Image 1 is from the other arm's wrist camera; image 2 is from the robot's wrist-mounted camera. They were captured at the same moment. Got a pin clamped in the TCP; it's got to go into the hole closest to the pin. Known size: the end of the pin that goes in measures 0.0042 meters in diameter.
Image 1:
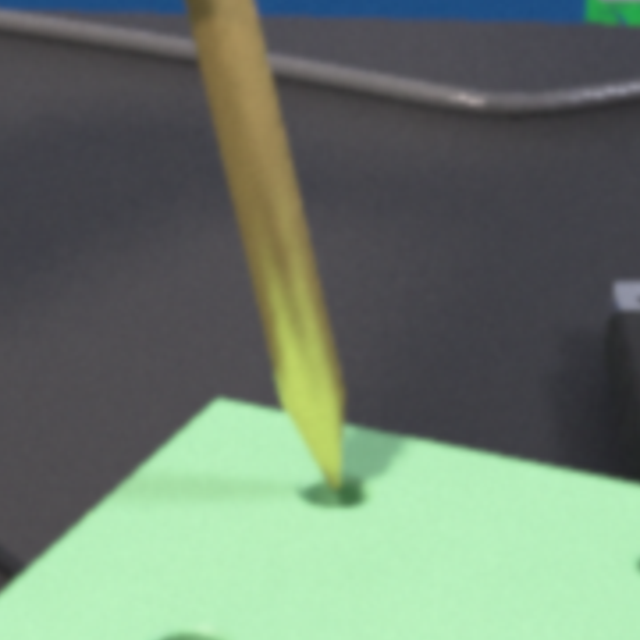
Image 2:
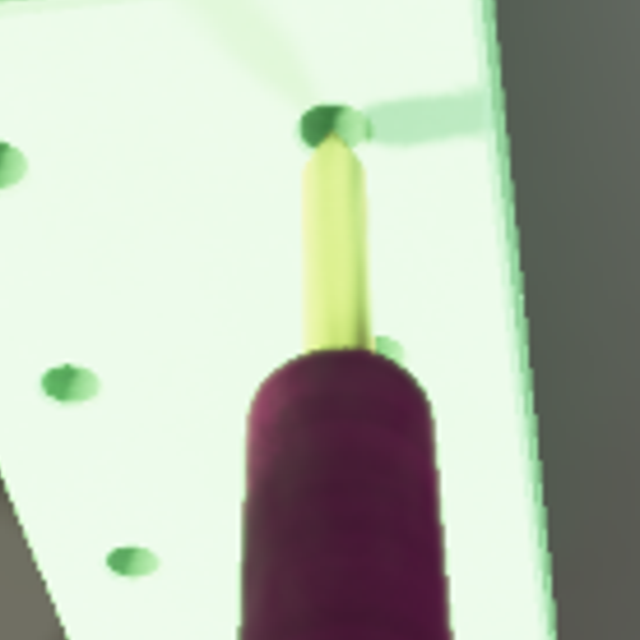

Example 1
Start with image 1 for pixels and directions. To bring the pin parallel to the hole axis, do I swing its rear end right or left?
right

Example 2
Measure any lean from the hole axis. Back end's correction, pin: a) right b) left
a

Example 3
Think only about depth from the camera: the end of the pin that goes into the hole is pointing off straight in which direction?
Toward the camera

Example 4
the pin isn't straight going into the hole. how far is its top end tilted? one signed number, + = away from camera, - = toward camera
+9°
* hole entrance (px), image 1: (334, 490)
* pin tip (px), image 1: (334, 487)
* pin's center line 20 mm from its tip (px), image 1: (265, 194)
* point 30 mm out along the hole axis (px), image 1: (356, 48)
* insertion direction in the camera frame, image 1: [-0.06, 0.87, 0.48]
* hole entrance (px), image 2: (332, 132)
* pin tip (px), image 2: (332, 134)
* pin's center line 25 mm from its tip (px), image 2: (337, 322)
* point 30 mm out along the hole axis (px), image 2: (336, 482)
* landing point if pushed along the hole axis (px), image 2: (332, 132)
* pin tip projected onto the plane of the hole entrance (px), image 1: (334, 490)

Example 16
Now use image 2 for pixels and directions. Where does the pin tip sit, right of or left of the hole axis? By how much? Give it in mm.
0.0 mm
